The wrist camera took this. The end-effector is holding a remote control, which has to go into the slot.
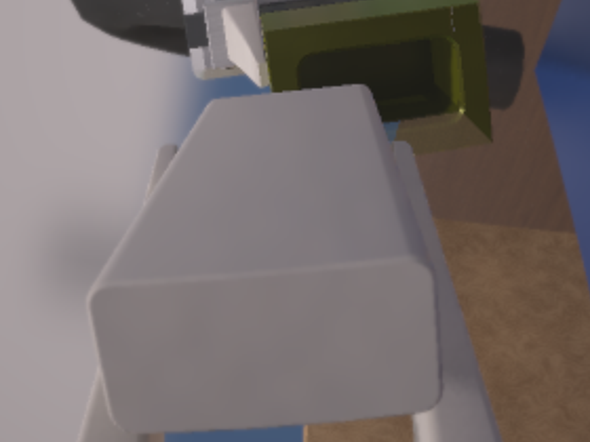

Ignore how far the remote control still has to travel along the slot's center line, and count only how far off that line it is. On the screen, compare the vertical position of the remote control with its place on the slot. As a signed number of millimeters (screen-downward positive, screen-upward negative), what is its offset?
+3.4 mm
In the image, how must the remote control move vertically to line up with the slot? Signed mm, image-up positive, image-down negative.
+3.4 mm
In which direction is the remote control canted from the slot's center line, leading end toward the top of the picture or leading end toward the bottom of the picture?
down
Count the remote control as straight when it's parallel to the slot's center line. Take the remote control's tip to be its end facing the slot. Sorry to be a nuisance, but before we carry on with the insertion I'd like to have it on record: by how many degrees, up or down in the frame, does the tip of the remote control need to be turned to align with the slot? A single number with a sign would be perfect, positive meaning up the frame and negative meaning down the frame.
+2°
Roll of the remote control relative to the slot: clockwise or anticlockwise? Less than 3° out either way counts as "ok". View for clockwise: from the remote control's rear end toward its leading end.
ok
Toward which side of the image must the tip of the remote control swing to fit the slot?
Left
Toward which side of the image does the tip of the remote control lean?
Right
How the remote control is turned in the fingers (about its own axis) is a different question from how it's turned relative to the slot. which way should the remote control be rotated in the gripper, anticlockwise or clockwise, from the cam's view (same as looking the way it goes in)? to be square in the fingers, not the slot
clockwise
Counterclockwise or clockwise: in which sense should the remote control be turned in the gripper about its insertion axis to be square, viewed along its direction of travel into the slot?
Clockwise
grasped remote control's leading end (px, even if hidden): (291, 133)
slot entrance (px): (382, 89)
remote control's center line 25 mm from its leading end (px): (287, 167)
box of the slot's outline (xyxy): [297, 35, 463, 143]
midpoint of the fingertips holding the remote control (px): (284, 154)
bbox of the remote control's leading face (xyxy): [207, 84, 376, 179]
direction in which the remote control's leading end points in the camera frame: [0.03, -0.10, 0.99]
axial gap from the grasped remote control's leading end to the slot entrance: 21.3 mm
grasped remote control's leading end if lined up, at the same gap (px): (400, 113)
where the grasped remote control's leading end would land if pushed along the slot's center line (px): (286, 106)
